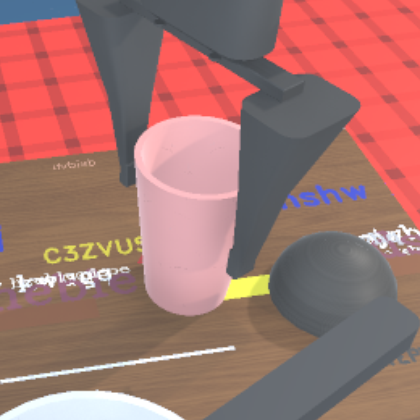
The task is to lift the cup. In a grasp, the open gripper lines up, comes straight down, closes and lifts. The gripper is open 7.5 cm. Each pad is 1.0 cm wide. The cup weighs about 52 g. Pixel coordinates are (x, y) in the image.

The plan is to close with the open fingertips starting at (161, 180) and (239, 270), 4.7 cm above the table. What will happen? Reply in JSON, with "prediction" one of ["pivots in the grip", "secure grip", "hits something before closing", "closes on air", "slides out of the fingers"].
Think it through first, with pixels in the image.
Way in: clear.
The fingers overlap it by 4.4 cm from their tips.
Width at the pads: 6.0 cm
Once gripped, the pads press on it head-on.
Weight: about 52 g
Center of mass: (192, 226), 0.2 cm horizontally from the middle of where it's gripped
The pads can hold that.
Answer: {"prediction": "secure grip"}
